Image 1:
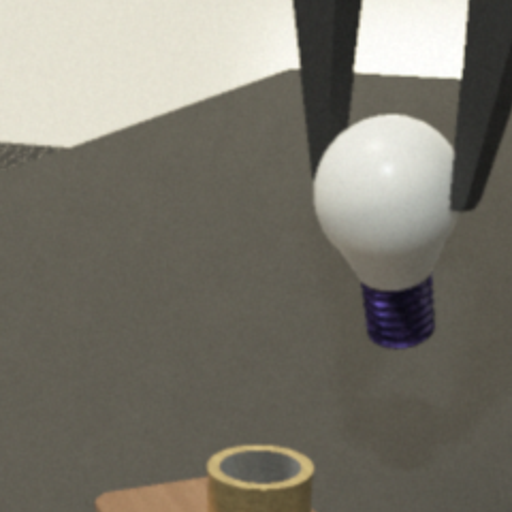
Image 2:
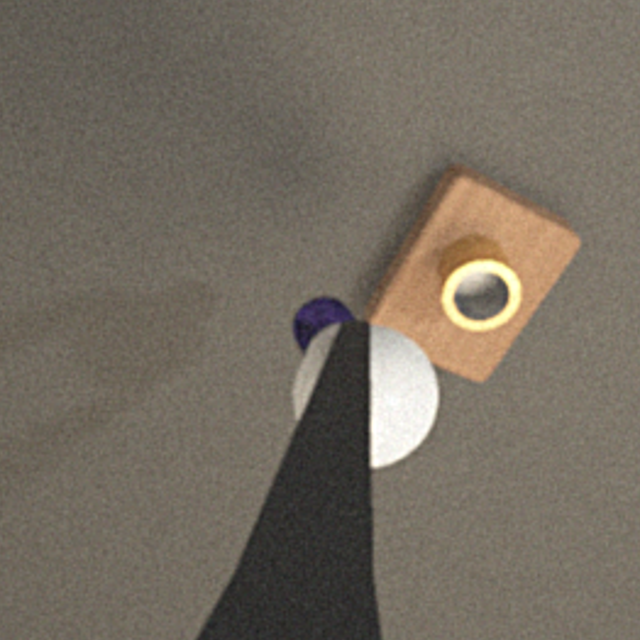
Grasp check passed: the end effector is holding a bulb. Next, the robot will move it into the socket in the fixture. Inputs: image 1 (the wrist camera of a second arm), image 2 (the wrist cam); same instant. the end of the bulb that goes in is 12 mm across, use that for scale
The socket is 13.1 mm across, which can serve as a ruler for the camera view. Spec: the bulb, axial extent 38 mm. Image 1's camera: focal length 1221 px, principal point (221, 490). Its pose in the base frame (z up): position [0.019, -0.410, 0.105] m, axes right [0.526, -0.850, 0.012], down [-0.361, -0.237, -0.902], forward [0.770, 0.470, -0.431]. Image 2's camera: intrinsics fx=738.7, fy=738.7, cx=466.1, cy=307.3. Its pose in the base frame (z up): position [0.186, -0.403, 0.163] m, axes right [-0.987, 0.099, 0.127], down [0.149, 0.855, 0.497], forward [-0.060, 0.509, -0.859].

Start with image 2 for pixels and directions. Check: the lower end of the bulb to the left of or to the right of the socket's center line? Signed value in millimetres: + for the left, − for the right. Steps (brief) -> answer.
Leading end at (321, 322), socket at (481, 296)
Gap along the axis ≈ 15.1 mm
Pushed straight in, it lands at (324, 285)
Its miss has a component of 155.3 px to the left
Scale that way ≈ 4.71 px/mm
Offset = 155.3 / 4.71 = 33.0 mm
Final answer: 33.0
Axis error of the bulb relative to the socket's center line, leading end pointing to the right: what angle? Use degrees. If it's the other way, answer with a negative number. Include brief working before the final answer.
Leading end at (321, 322)
30 mm back along its center line: (374, 407)
If it were straight, that would be at (313, 421)
The difference has a component of 61.5 px to the right
At about 6.4 px/mm, that's 61.5 / 6.4 = 9.6 mm
Its rear end leans asin(9.6 / 30) = 19° that way, so its leading end points to the left
Final answer: -19
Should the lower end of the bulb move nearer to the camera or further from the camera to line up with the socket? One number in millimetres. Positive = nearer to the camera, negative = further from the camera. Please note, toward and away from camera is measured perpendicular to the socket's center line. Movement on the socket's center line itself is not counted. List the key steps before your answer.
Image 2: leading end at (321, 322), socket at (481, 296)
Image 1: leading end at (401, 330), socket at (260, 466)
Let g be the gap along the axis, d the offset away from image 2's camera, and s the offset to the right in image 2
s ≈ -33.0 mm
In image 2 it looks -4.1 mm out along the axis: 0.5 g + 0.85 d + 0.18 s = -4.1
In image 1 it looks 23.8 mm out along the axis: 0.91 g + 0.22 d - 0.35 s = 23.8
Solving: g = 15.1 mm, d = -6.7 mm
Final answer: -6.7
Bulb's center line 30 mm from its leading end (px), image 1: (386, 170)
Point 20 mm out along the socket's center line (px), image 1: (263, 346)
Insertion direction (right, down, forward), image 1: [-0.01, 0.90, 0.43]
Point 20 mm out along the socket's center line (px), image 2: (496, 346)
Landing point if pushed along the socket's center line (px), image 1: (394, 412)
